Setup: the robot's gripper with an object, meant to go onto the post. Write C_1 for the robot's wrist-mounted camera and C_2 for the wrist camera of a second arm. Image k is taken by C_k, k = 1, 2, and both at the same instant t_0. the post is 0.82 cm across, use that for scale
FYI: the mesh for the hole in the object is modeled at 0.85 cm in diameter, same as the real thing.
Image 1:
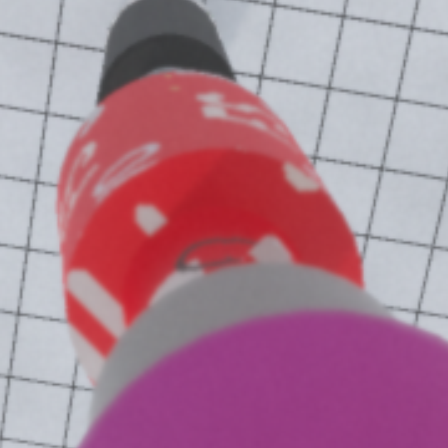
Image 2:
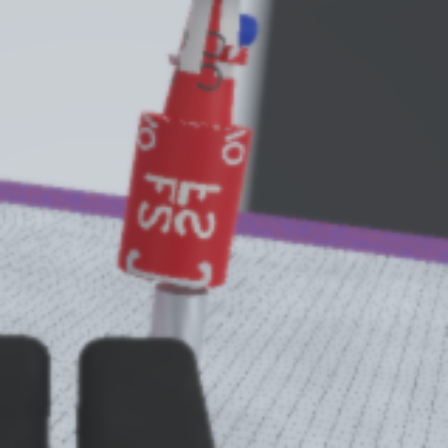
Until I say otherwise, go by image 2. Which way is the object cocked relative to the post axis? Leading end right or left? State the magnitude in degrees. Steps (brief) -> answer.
Leading end at (170, 274)
30 mm back along its center line: (204, 73)
If it were straight, that would be at (190, 72)
The difference has a component of 14.4 px right
At about 6.9 px/mm, that's 14.4 / 6.9 = 2.1 mm
Its tail end leans asin(2.1 / 30) = 4° that way, so its leading end points left
Final answer: left, 4 deg

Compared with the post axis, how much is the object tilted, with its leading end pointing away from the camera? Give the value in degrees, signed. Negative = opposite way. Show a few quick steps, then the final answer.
If it were straight, the object would be seen about 77° from end-on
It's seen about 80° from end-on
Its tail end leans 80 - 77 = 3° away from the camera, so its leading end points toward the camera
Final answer: -3
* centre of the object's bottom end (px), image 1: (180, 199)
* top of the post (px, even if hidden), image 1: (179, 221)
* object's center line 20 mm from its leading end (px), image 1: (209, 283)
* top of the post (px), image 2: (181, 288)
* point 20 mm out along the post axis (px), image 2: (194, 156)
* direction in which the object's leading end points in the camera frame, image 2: [-0.15, 0.96, 0.24]
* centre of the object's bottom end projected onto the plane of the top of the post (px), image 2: (169, 287)
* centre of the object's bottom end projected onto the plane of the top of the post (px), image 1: (180, 194)
